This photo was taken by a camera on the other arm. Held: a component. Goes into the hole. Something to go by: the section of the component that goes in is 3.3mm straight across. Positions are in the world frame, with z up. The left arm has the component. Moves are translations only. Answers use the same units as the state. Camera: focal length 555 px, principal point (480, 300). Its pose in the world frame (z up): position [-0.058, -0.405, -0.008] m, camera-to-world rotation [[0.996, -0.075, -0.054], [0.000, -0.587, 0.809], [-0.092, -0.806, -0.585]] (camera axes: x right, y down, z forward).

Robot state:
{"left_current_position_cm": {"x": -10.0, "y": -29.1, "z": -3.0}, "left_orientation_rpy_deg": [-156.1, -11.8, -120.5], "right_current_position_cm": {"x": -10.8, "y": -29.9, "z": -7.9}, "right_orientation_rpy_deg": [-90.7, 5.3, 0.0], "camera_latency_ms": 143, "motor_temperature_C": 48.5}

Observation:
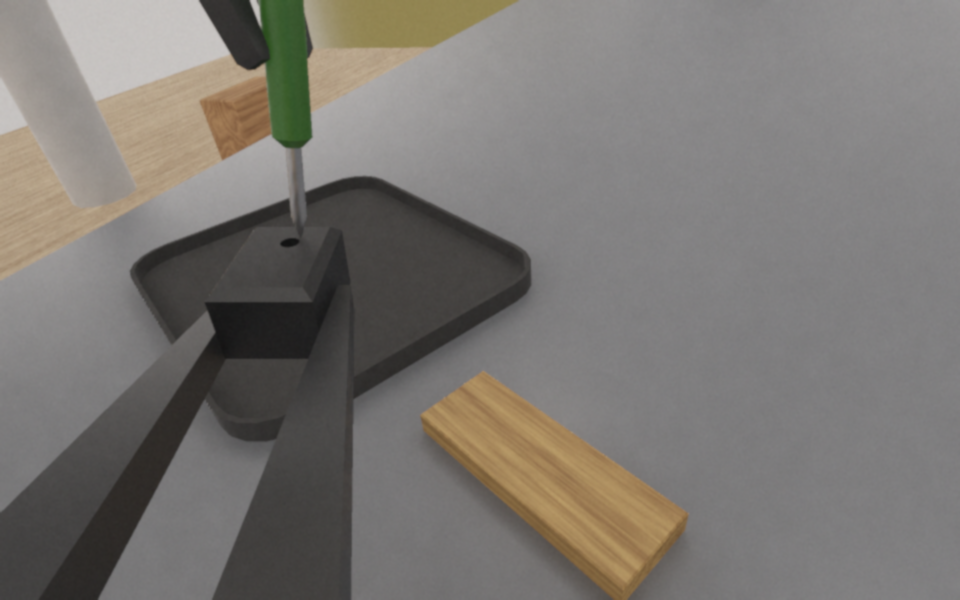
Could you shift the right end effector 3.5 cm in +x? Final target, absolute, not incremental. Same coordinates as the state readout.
{"x": -7.3, "y": -29.9, "z": -7.9}
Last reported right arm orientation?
[-90.7, 5.3, 0.0]
